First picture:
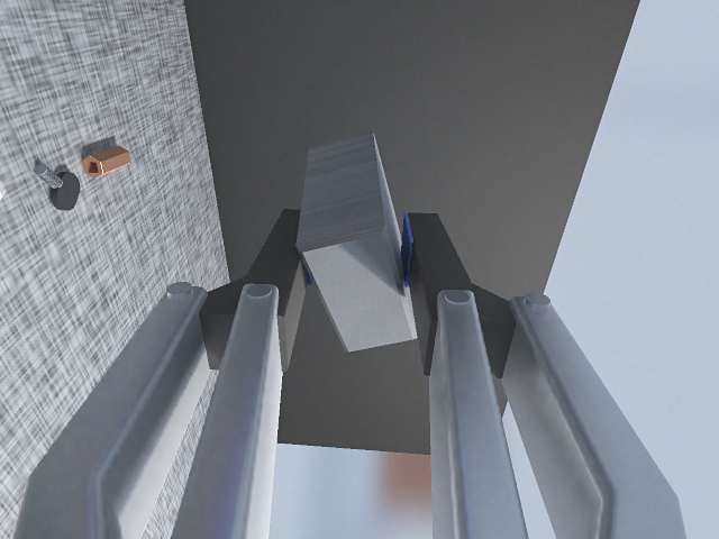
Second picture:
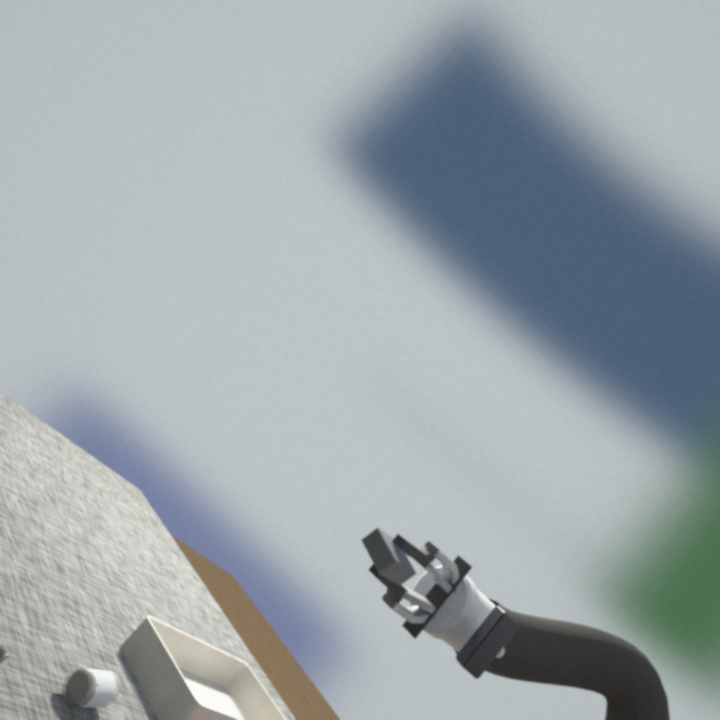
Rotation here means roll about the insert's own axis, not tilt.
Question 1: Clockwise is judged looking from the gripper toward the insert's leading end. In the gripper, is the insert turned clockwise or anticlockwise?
Anticlockwise

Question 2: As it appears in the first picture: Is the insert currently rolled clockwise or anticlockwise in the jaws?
Anticlockwise
